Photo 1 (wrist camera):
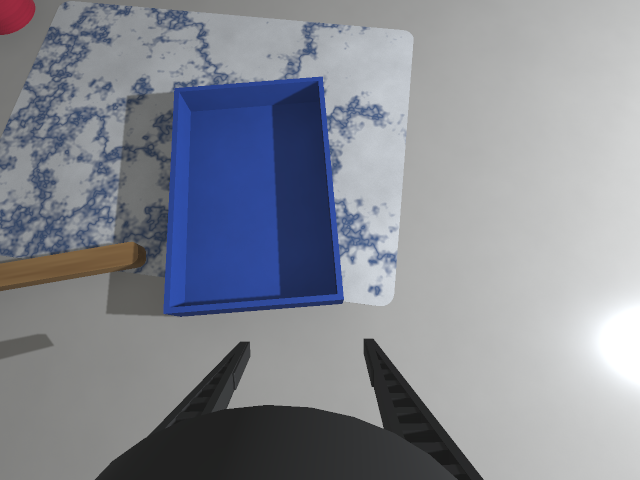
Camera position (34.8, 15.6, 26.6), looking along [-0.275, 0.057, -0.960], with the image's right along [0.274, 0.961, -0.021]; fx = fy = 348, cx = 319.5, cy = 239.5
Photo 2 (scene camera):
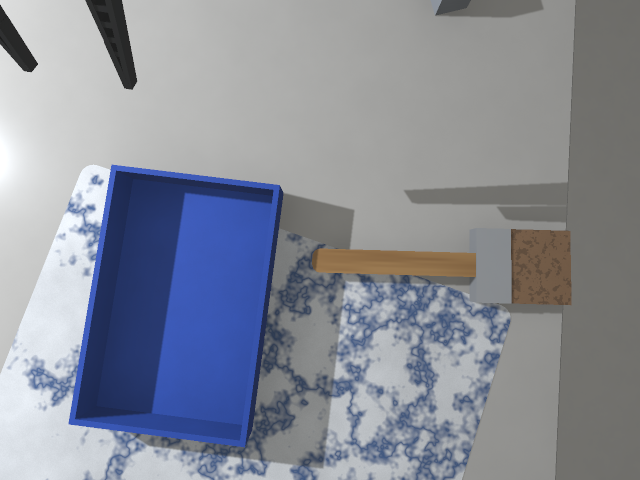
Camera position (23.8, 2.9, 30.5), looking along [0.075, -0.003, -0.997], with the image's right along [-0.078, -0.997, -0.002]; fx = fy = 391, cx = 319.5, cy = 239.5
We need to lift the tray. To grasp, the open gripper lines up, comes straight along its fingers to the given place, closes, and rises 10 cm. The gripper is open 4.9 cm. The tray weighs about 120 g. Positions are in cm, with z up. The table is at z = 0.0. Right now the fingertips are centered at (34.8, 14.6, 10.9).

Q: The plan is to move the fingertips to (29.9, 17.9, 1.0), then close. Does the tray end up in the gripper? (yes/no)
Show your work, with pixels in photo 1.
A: Open fingertips: (306, 268) and (372, 266)
Their height above the table: 1.0 cm
Way in: clear.
The fingers overlap it by 2.2 cm from their tips.
Width at the pads: 0.4 cm
Once gripped, the pads press on it head-on.
Weight: about 120 g
Center of mass: (256, 194)
The pads can hold that.
Answer: yes
